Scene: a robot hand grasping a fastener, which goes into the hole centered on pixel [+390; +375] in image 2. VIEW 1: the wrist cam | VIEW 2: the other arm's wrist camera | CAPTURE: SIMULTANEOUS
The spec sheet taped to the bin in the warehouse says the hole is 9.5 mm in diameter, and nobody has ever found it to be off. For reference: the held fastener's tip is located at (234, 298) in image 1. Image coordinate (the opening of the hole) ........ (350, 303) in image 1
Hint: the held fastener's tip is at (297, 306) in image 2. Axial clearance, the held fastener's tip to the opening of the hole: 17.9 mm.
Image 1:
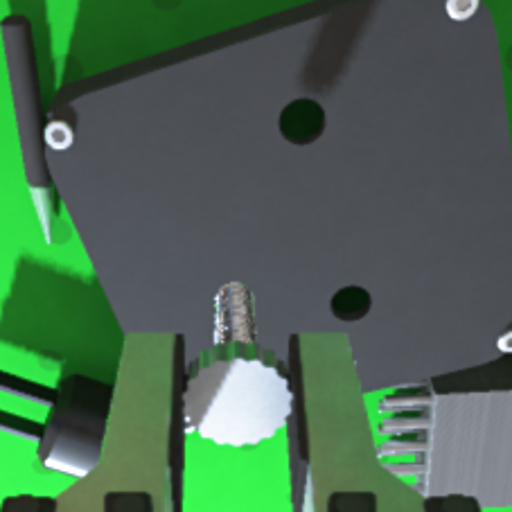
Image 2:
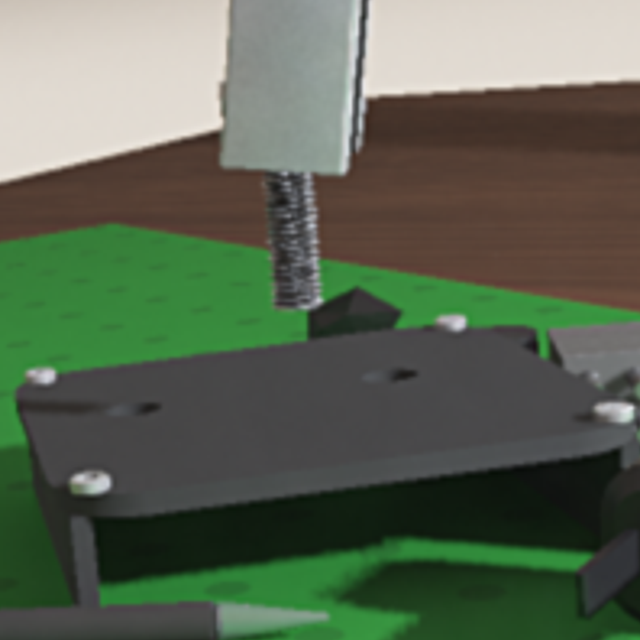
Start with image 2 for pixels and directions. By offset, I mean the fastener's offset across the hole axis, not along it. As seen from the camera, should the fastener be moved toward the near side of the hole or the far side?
far
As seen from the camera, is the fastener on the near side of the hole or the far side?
near
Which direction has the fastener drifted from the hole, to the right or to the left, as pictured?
It has drifted to the left.
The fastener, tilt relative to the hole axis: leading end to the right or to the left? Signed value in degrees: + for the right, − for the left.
0
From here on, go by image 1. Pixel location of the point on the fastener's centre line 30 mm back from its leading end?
(236, 385)
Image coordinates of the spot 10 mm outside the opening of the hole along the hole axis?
(356, 327)
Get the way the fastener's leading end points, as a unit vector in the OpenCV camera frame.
[0.00, -0.61, 0.79]
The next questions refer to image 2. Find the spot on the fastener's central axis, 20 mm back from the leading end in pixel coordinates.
(287, 177)
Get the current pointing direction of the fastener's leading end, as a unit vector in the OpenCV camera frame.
[0.10, 0.96, 0.26]
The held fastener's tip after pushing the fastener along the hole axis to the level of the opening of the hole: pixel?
(306, 418)
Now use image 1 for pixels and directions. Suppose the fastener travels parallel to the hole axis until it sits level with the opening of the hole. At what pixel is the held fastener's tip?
(233, 257)
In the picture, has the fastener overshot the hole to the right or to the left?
It has overshot to the left.
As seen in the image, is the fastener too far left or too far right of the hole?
Too far left
